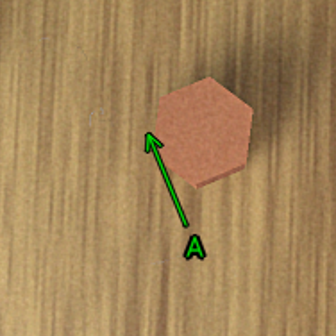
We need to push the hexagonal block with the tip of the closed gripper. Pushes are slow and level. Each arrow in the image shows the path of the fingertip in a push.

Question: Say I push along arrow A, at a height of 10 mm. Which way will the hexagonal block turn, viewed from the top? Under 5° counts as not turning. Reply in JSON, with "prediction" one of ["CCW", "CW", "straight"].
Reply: {"prediction": "CW"}
